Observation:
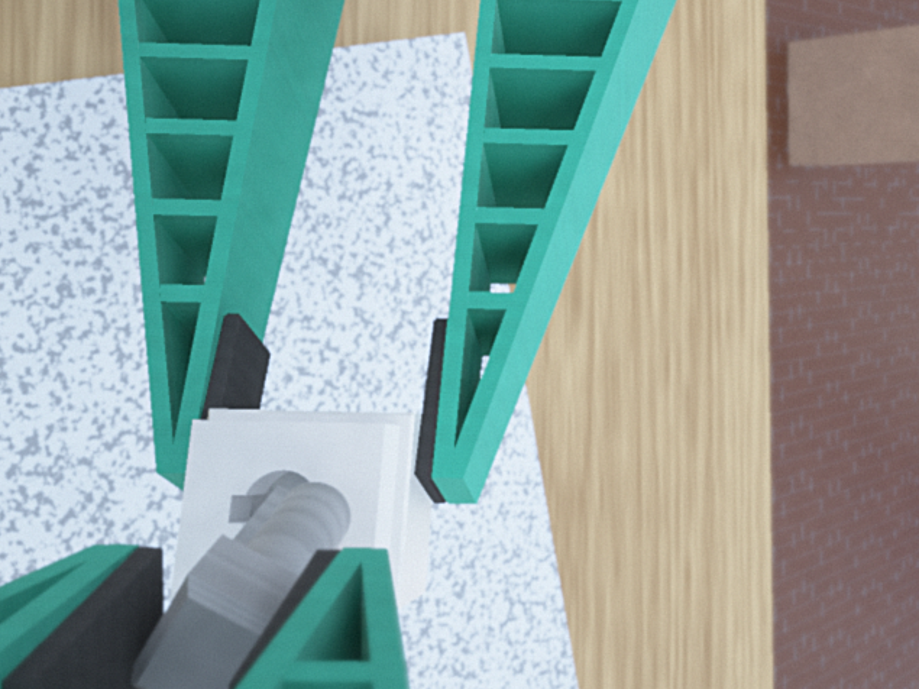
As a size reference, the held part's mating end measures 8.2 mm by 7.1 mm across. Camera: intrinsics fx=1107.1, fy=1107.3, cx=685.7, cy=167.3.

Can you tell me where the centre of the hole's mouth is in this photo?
[279, 509]
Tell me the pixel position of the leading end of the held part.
[315, 515]
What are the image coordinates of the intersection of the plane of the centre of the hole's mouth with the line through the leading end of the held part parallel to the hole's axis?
[331, 512]
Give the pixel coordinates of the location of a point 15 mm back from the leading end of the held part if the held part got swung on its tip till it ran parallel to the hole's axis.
[267, 522]
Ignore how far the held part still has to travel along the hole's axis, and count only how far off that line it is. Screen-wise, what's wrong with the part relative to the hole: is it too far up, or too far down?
It's too far down on the screen.
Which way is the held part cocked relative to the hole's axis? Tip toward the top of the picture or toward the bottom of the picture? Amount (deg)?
21° up
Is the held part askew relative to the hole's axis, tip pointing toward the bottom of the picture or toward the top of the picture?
up
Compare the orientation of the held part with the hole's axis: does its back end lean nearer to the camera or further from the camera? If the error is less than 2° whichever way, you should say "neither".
further
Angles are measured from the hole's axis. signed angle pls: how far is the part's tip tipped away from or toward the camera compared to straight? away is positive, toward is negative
-3°
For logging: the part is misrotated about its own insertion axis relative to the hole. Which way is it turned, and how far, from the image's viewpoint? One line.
clockwise 29 degrees
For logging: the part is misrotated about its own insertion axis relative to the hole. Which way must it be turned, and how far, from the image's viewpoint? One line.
counterclockwise 29 degrees
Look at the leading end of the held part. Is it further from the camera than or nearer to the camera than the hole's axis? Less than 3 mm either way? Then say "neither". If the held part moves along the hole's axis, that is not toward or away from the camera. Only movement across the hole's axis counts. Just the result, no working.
nearer
